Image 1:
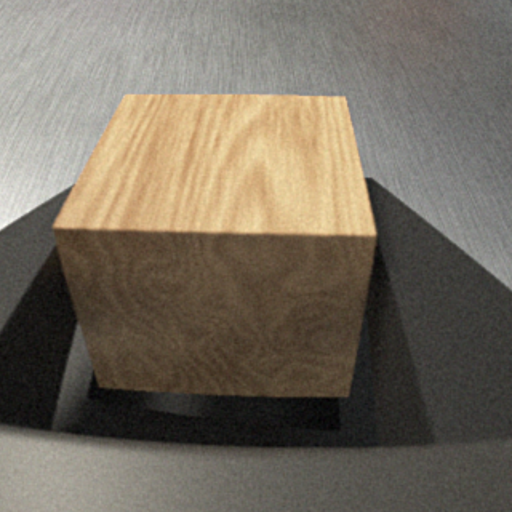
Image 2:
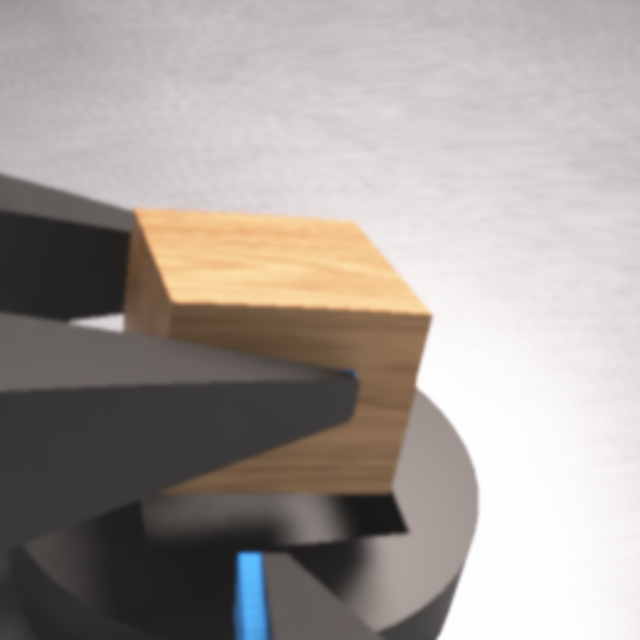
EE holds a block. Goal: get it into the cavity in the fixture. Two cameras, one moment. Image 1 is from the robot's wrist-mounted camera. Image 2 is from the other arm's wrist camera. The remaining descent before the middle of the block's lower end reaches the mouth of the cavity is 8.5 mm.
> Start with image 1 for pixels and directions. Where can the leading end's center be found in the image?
[230, 306]

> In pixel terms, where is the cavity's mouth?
[224, 317]

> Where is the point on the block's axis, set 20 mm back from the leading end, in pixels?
[227, 239]

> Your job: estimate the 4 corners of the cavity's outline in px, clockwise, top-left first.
[133, 222], [330, 253], [340, 432], [85, 398]

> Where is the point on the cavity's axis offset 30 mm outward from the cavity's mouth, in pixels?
[242, 231]

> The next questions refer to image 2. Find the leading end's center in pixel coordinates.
[247, 429]

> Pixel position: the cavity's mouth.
[256, 455]

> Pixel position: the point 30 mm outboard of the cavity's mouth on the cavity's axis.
[268, 350]

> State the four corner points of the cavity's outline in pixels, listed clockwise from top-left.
[118, 386], [343, 372], [410, 534], [150, 556]

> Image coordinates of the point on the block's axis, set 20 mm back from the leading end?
[259, 349]

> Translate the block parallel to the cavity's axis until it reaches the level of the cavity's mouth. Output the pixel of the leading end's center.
[244, 458]

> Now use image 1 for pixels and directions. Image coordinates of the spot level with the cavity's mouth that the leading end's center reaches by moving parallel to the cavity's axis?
[225, 328]

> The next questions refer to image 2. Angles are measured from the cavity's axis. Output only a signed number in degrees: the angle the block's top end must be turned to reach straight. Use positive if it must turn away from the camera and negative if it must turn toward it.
-11

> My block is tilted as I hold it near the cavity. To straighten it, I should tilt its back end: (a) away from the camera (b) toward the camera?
b

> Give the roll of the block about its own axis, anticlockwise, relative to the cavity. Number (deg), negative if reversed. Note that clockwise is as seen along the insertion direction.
0

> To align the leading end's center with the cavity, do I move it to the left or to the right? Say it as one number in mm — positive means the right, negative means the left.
2.8

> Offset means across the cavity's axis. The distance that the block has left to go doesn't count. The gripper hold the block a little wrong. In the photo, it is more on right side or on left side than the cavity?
Left side

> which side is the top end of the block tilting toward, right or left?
right

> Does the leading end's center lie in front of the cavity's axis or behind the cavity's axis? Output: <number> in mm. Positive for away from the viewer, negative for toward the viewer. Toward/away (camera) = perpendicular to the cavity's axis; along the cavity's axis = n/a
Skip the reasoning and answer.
-1.4

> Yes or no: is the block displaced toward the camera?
Yes

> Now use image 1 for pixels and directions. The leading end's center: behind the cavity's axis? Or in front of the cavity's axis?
in front

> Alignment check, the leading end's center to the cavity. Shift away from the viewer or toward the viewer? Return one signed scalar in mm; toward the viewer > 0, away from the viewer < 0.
-3.1
